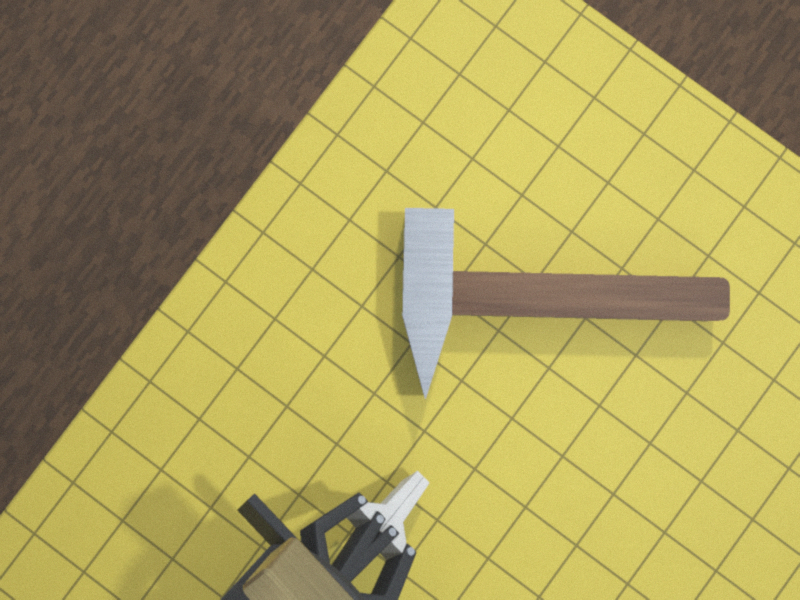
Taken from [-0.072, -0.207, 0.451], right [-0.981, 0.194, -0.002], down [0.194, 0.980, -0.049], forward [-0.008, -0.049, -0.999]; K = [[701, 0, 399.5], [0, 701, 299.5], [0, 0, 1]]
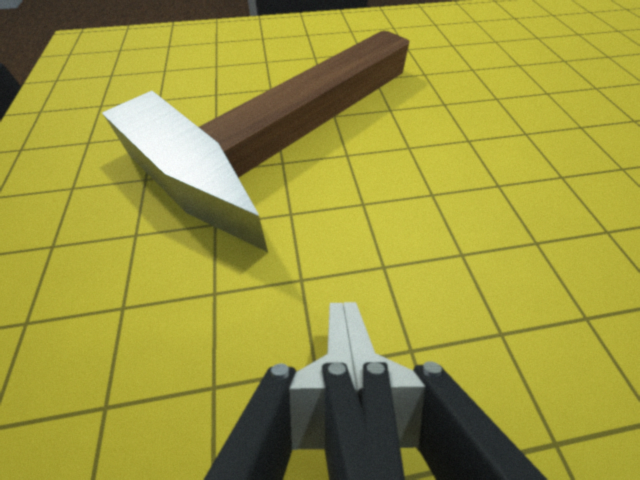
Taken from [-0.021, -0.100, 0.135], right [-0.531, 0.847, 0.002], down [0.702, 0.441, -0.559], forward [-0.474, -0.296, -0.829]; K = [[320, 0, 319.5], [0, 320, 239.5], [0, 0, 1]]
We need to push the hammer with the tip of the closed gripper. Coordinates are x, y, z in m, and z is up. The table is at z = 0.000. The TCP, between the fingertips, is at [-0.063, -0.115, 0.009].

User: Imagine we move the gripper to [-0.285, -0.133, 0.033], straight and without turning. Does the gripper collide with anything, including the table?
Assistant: No.
